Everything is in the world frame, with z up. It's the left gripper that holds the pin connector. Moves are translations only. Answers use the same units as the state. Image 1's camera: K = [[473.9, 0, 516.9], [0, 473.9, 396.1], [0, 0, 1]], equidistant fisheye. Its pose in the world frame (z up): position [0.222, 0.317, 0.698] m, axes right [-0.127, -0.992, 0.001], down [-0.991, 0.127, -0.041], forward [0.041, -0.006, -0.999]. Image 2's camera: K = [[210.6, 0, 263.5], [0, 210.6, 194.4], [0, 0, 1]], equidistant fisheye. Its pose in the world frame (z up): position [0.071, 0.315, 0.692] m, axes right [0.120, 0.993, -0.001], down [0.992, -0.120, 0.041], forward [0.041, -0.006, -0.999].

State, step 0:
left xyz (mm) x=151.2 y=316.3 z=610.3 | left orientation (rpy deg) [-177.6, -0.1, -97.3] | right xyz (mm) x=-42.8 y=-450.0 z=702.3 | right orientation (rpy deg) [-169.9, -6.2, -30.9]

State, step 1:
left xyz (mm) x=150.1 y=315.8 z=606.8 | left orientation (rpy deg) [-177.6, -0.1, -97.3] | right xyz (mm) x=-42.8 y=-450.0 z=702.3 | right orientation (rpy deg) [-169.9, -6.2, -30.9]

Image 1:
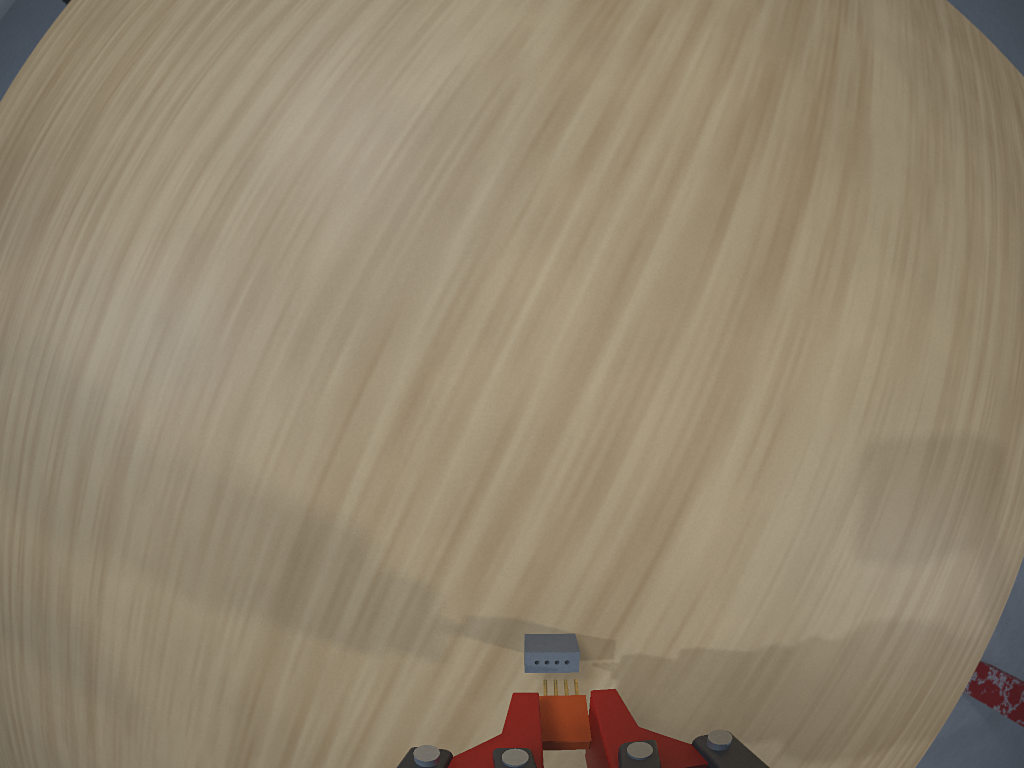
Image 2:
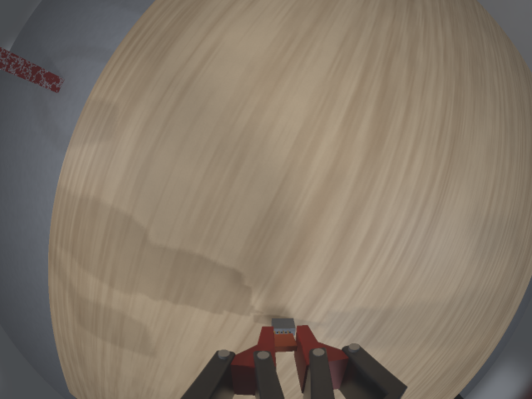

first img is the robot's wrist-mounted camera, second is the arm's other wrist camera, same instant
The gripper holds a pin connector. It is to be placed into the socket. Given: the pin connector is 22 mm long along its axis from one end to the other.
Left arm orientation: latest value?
[-177.6, -0.1, -97.3]

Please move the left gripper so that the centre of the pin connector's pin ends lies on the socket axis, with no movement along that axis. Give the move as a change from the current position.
x=3.9 y=1.4 z=0.0

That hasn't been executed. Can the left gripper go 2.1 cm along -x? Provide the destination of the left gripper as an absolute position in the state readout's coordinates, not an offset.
x=129.1 y=315.8 z=606.8
